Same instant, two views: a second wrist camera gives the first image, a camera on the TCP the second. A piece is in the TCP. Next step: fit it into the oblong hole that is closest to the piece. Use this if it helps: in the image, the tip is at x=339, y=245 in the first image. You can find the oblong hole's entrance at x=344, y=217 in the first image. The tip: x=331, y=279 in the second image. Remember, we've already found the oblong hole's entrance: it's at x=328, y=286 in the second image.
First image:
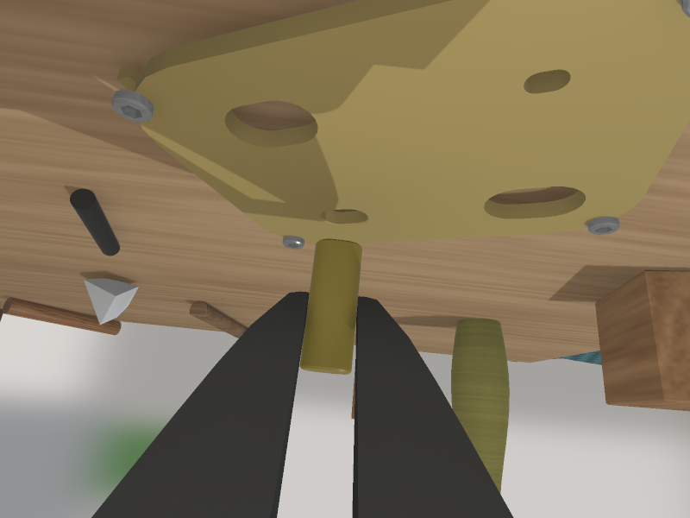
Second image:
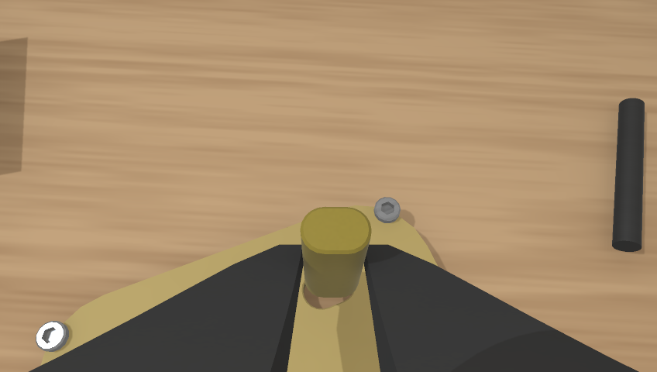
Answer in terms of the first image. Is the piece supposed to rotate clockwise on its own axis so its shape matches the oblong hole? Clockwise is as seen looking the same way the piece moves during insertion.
no
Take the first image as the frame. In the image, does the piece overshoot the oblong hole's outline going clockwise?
Yes.
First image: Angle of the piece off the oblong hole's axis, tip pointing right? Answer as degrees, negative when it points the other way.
+1
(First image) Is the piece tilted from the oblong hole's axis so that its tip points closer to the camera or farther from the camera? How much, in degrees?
1° farther
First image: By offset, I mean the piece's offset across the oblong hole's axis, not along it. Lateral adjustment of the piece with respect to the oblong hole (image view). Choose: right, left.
Right
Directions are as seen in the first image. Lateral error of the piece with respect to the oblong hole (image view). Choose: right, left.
Left
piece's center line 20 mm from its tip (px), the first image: x=330, y=320
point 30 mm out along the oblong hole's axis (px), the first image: x=333, y=328
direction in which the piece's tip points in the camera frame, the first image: [0.10, -0.93, 0.35]
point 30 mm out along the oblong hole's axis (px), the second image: x=329, y=243
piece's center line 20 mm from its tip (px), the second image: x=334, y=251
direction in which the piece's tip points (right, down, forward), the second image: [-0.03, 0.43, 0.90]
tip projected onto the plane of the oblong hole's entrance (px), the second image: x=331, y=288
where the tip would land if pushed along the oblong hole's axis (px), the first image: x=342, y=216
